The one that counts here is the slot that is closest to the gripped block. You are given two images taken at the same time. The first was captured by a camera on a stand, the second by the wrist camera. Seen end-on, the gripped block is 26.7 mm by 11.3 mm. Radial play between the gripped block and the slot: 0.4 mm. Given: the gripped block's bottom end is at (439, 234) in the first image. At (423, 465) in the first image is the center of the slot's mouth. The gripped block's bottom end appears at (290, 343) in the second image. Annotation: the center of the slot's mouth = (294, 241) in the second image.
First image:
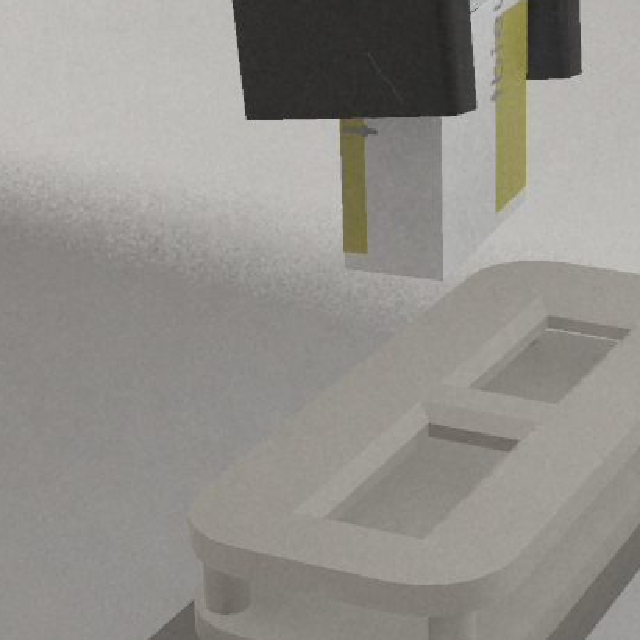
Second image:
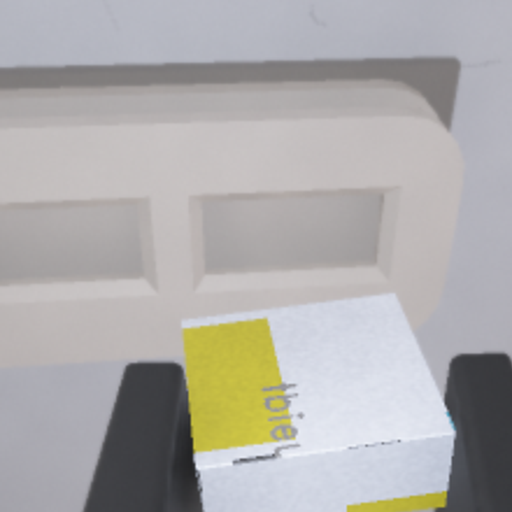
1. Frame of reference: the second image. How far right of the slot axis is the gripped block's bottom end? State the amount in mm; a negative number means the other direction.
-4
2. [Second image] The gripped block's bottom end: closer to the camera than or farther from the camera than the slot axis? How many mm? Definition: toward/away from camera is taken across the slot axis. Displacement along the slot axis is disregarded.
Closer, 1 mm
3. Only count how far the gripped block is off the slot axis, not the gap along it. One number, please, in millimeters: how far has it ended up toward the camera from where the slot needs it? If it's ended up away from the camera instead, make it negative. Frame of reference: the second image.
+1 mm
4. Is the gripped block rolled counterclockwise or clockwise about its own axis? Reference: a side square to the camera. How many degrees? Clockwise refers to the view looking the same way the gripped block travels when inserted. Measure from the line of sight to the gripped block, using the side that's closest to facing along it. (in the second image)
Clockwise, 9 degrees
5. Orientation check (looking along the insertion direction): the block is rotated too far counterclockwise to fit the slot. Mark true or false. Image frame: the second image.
True
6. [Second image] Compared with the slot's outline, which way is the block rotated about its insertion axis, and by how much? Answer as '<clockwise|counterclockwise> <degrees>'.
counterclockwise 5
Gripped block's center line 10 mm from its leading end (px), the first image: (437, 148)
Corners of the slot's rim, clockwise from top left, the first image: (317, 507), (428, 409), (520, 426), (417, 528)
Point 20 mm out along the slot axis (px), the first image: (420, 302)
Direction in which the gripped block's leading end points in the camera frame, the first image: [0.00, 0.93, 0.37]
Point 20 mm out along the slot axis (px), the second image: (317, 313)
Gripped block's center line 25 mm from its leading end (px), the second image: (325, 478)
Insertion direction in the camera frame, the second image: [-0.14, -0.69, 0.71]
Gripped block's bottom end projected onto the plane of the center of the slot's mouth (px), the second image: (264, 241)
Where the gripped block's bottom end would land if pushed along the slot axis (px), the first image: (442, 449)
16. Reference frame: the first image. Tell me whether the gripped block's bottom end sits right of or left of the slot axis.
Right
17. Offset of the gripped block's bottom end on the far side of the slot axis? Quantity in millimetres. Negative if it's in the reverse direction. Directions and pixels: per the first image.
4
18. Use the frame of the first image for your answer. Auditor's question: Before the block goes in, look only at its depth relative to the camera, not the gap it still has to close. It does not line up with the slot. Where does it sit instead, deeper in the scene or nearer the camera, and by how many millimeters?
Deeper in the scene, 4 mm
